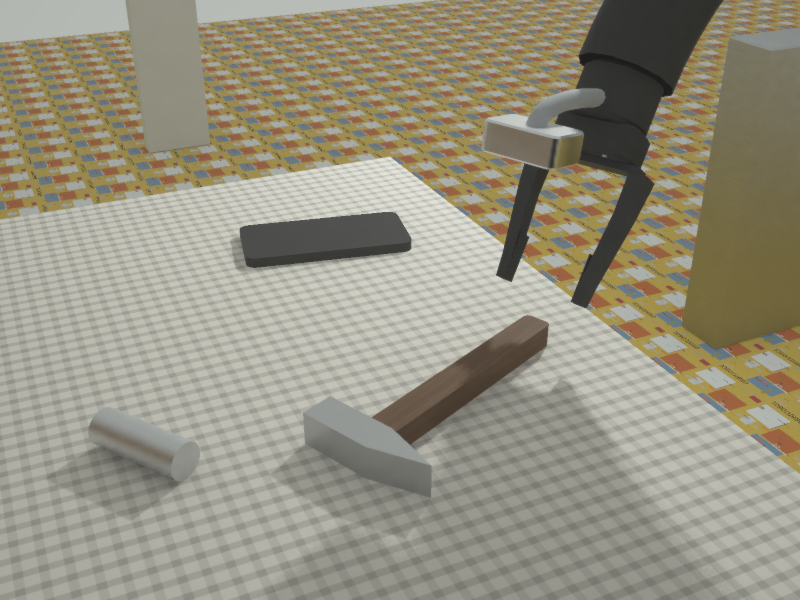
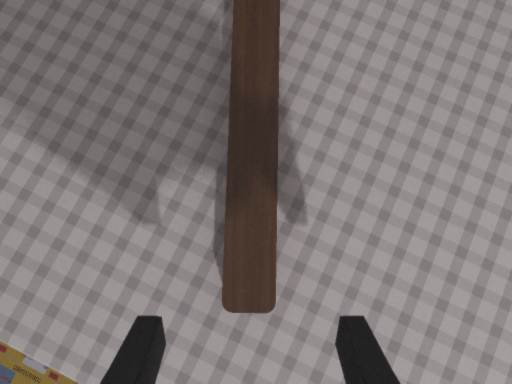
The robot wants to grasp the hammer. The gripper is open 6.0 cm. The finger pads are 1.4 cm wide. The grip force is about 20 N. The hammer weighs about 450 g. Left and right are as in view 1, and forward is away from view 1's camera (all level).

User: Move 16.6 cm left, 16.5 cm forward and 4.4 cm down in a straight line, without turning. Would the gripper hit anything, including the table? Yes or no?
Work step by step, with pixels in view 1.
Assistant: Path of the gripper's tip: (540, 291) to (340, 250)
Height above the table: 4.3 cm to -0.1 cm
After 17.4 cm, a finger hits the phone at (360, 247).
Answer: Yes
